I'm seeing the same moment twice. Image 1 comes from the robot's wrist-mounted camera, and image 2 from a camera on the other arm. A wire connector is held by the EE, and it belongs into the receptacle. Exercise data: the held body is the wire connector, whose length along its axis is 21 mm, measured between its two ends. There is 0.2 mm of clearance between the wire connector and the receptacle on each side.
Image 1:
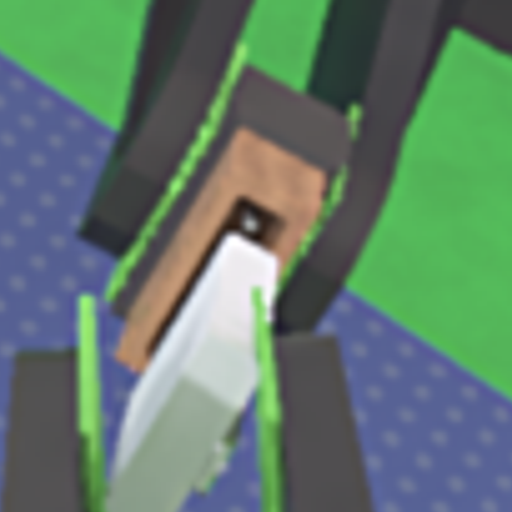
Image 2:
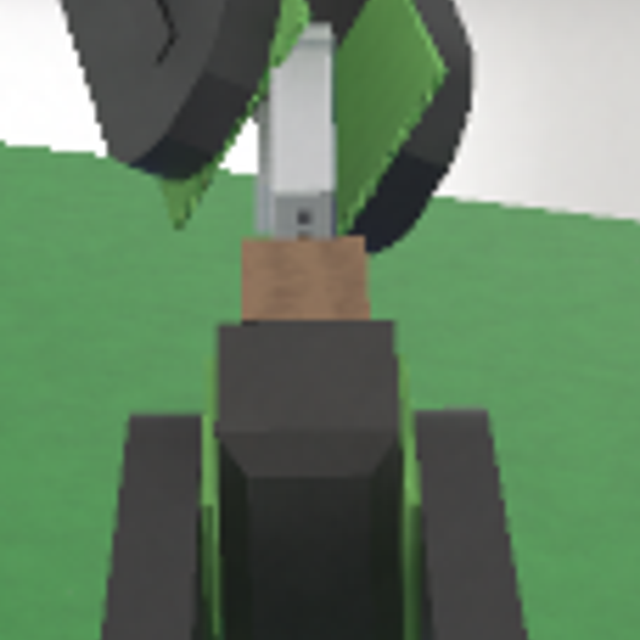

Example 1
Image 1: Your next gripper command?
It's lined up and straight, so guide it straight in.
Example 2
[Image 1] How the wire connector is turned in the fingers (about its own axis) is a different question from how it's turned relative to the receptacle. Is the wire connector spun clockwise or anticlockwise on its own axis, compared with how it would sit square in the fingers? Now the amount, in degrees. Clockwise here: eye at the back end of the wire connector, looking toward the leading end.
Clockwise, 32 degrees
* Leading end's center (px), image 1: (204, 328)
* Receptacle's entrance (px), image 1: (214, 288)
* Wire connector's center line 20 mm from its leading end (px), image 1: (177, 442)
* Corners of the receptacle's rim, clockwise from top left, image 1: (239, 192), (290, 220), (191, 382), (141, 355)
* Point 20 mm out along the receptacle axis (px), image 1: (190, 393)
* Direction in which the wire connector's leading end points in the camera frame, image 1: [0.15, -0.27, 0.95]
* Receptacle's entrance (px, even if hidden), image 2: (306, 354)
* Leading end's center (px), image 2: (305, 284)
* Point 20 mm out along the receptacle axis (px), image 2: (302, 189)
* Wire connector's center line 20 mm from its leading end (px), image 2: (302, 130)
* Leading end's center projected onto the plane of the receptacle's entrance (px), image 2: (307, 354)
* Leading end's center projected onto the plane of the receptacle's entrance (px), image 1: (213, 288)
